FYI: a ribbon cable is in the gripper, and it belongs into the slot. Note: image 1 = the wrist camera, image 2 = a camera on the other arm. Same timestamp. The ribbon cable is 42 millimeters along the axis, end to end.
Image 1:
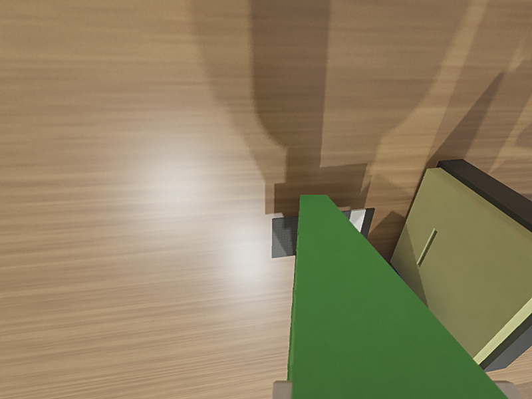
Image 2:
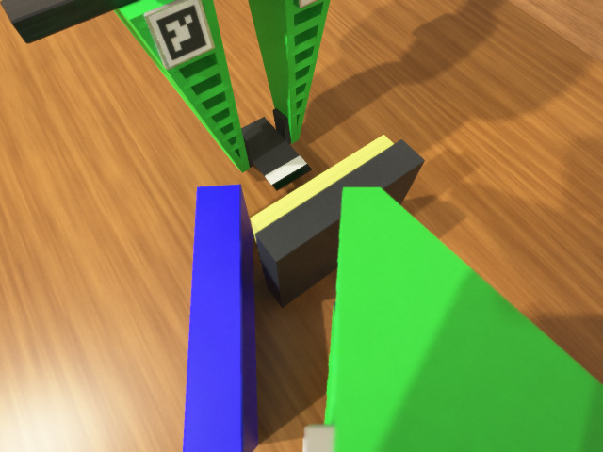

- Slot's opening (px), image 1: [426, 248]
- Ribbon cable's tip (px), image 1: [369, 228]
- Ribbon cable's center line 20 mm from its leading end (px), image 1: [323, 233]
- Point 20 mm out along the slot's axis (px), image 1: [384, 254]
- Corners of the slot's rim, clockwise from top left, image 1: [434, 229], [436, 231], [419, 266], [417, 264]
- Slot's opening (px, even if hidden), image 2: [311, 225]
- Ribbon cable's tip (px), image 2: [294, 180]
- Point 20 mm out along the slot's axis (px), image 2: [284, 193]
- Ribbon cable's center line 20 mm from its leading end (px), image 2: [270, 152]
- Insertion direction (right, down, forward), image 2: [0.60, 0.72, -0.35]
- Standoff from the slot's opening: 26.3 mm
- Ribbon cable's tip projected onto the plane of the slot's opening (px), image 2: [328, 219]
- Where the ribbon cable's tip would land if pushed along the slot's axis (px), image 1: [425, 221]
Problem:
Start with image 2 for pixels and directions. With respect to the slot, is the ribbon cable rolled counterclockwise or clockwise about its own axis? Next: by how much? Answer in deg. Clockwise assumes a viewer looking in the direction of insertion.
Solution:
2 degrees counterclockwise
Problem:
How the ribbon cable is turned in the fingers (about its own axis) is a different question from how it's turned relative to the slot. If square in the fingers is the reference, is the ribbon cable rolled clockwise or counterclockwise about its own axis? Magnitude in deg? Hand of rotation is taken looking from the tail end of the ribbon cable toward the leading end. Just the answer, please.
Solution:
2 degrees counterclockwise
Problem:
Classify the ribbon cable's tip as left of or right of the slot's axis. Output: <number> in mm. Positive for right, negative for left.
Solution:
7.5
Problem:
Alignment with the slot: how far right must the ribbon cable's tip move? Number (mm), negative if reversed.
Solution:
-7.5
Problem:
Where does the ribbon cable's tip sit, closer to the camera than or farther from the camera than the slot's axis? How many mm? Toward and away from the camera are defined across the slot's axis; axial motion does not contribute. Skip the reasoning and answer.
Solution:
9.4 mm farther
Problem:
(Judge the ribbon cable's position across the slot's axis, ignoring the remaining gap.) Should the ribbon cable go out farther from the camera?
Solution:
No
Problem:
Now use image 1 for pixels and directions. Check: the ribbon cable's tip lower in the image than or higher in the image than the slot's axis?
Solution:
Higher
